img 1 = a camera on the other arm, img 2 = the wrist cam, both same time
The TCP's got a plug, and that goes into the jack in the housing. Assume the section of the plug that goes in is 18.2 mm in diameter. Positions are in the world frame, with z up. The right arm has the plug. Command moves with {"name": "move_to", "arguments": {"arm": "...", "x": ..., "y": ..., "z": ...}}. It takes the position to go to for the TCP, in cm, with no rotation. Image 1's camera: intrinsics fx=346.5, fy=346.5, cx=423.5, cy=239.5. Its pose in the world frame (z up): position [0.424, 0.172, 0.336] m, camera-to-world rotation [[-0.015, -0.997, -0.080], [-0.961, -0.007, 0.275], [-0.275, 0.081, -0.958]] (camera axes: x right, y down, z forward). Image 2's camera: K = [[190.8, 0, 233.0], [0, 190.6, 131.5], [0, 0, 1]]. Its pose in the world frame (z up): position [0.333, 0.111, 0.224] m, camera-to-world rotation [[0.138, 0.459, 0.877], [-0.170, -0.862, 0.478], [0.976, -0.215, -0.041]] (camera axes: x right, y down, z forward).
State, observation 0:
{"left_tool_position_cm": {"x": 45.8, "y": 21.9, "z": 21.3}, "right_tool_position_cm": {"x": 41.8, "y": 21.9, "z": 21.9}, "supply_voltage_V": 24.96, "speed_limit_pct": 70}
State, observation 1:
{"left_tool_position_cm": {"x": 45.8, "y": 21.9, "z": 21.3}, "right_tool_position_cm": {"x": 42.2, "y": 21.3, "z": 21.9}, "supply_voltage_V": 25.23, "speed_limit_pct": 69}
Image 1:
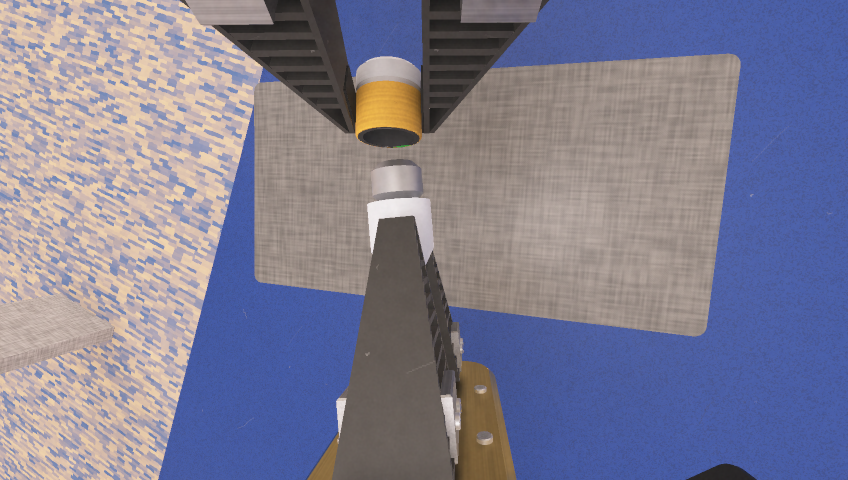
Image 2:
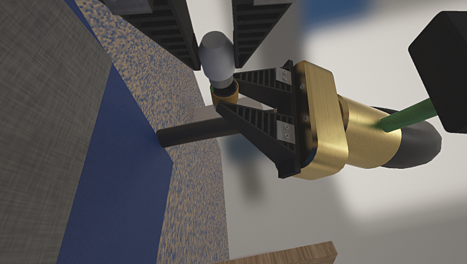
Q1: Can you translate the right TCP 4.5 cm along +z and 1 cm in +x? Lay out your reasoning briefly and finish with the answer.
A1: Now at {"x": 42.2, "y": 21.3, "z": 21.9}
Move by {"x": 1.0, "y": 0.0, "z": 4.5}
x: 42.2 + 1.0 = 43.2
y: 21.3 + 0.0 = 21.3
z: 21.9 + 4.5 = 26.4
=> {"name": "move_to", "arguments": {"arm": "right", "x": 43.2, "y": 21.3, "z": 26.4}}
